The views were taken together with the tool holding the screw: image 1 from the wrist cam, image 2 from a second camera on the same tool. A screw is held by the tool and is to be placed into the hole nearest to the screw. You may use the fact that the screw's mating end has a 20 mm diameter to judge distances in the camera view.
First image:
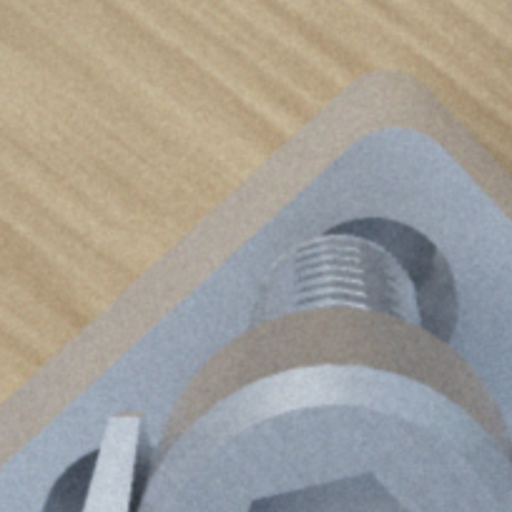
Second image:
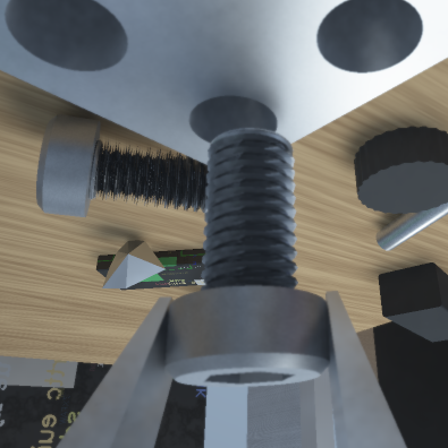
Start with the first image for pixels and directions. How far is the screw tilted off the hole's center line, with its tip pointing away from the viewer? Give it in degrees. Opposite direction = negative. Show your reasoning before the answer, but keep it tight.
If it were straight, the screw would be seen about 23° from end-on
It's seen about 21° from end-on
Its tail end leans 23 - 21 = 2° toward the viewer, so its tip points away from the viewer
Final answer: 2

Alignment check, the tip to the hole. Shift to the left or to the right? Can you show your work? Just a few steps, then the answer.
Tip at (336, 318), hole at (371, 303)
Gap along the axis ≈ 6.6 mm
Pushed straight in, it lands at (337, 294)
Its miss has a component of 34.5 px to the left
Scale that way ≈ 8.38 px/mm
Offset = 34.5 / 8.38 = 4.1 mm
Final answer: Right

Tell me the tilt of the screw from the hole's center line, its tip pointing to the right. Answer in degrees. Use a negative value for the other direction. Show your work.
Tip at (336, 318)
30 mm back along its center line: (336, 450)
If it were straight, that would be at (335, 462)
The difference has a component of 0.8 px to the right
At about 11.15 px/mm, that's 0.8 / 11.15 = 0.1 mm
Its tail end leans asin(0.1 / 30) = 0° that way
Final answer: 0

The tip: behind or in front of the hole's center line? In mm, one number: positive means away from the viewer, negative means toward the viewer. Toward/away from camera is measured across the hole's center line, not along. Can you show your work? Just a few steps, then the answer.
The first image: tip at (336, 318), hole at (371, 303)
The second image: tip at (251, 149), hole at (233, 123)
Let g be the gap along the axis, d the offset away from the first image's camera, and s the offset to the right in the first image
s ≈ -4.1 mm
In the first image it looks 1.3 mm out along the axis: 0.39 g + 0.92 d + 0.03 s = 1.3
In the second image it looks 5.6 mm out along the axis: 0.81 g - 0.58 d + 0.09 s = 5.6
Solving: g = 6.5 mm, d = -1.2 mm
Final answer: -1.2
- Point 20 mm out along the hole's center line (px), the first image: (376, 385)
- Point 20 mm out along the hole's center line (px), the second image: (231, 198)
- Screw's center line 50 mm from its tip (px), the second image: (248, 374)
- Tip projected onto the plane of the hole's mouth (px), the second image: (251, 126)
